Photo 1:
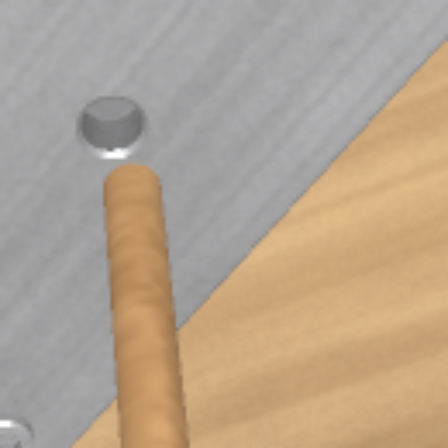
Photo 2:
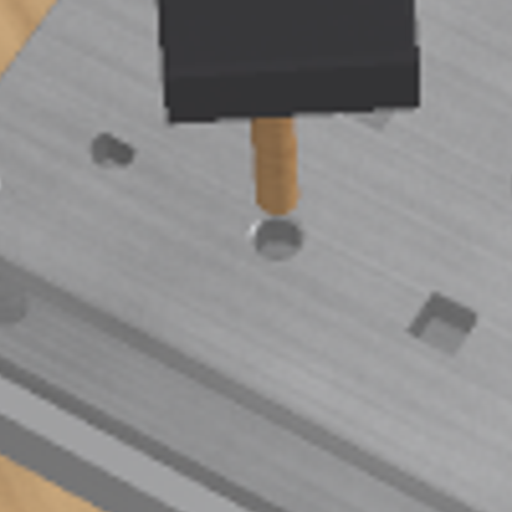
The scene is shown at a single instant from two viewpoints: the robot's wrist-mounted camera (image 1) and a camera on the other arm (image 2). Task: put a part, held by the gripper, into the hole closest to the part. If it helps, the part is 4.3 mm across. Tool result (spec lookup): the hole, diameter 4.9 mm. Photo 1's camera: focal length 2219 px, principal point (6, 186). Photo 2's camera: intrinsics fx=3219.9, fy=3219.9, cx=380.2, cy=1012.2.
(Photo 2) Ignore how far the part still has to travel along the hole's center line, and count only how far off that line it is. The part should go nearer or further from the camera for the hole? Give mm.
Further, 1 mm.
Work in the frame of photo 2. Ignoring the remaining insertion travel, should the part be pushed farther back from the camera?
Yes.
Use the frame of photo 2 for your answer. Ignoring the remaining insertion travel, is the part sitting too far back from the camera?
No.
